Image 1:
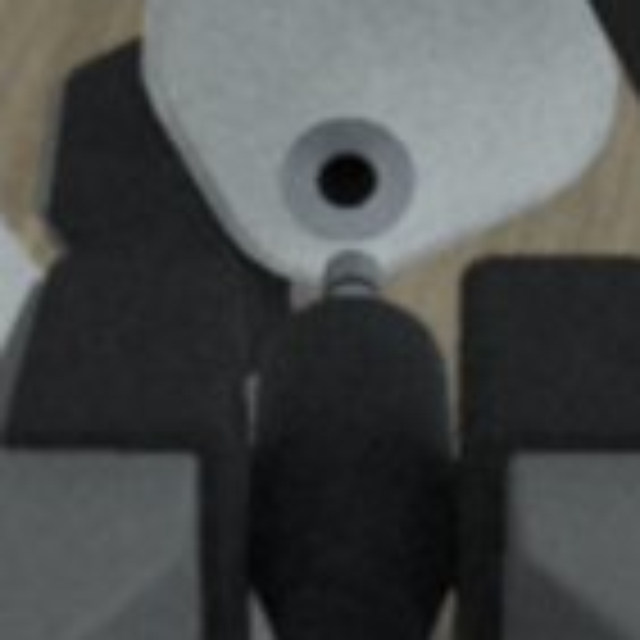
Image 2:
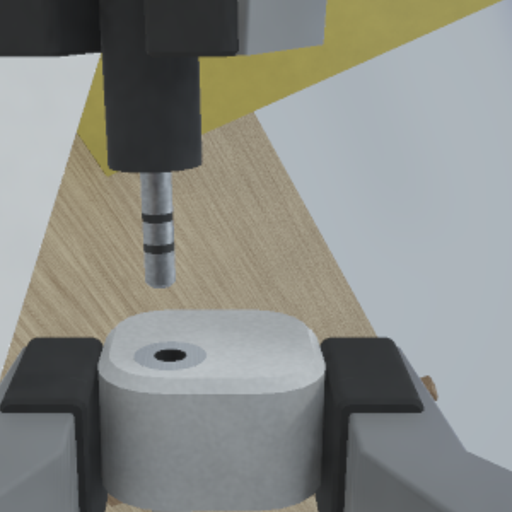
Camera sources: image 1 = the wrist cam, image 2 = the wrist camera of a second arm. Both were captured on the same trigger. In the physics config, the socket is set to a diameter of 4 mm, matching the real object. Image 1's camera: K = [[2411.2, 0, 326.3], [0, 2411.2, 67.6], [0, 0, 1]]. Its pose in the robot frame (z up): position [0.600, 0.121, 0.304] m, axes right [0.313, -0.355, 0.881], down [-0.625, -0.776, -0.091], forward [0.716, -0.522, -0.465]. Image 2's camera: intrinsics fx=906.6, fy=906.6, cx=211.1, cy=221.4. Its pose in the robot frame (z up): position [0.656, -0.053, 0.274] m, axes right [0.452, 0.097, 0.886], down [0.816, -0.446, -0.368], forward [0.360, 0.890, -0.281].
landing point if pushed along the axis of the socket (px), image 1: (347, 209)
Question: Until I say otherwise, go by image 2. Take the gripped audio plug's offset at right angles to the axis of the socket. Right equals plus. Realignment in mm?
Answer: 1.0 mm
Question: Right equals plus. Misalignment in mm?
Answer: -1.0 mm
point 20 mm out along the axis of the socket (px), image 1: (358, 321)
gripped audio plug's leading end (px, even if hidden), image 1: (352, 272)
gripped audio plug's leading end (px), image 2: (160, 285)
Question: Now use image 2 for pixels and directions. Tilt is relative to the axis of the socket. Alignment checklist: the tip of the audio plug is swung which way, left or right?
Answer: right
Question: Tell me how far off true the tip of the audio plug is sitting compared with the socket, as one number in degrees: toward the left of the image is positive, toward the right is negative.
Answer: -2°
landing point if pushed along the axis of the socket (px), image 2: (161, 361)
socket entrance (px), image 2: (170, 355)
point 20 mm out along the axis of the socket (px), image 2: (168, 191)
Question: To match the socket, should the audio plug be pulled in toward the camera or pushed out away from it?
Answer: Pushed out
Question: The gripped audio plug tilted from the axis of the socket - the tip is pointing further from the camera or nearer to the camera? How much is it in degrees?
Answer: nearer, 1 deg
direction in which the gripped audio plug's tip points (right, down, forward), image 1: [0.01, -0.34, 0.94]
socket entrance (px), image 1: (347, 180)
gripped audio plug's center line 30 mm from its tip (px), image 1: (352, 535)
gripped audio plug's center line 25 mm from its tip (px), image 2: (150, 64)
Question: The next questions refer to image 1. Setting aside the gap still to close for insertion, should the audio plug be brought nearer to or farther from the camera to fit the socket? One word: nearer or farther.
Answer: nearer
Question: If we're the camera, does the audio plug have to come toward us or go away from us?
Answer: toward us
